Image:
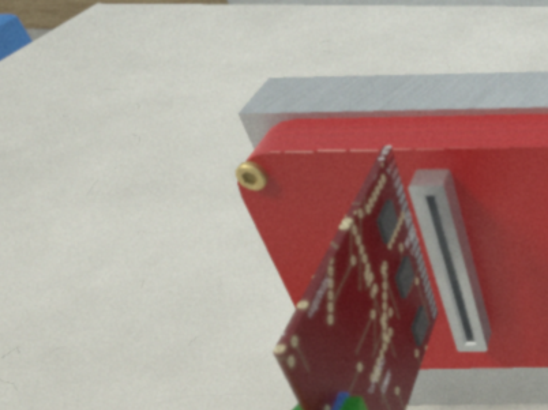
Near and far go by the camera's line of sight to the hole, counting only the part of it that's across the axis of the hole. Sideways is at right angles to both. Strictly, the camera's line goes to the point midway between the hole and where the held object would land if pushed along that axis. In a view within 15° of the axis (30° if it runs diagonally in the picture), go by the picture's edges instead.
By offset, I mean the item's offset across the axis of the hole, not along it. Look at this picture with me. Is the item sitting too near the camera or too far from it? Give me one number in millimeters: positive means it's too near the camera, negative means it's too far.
+14.1 mm

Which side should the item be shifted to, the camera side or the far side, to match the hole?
The far side, 14.1 mm.

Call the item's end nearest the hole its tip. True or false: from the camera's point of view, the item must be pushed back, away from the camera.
True

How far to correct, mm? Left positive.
-11.0 mm
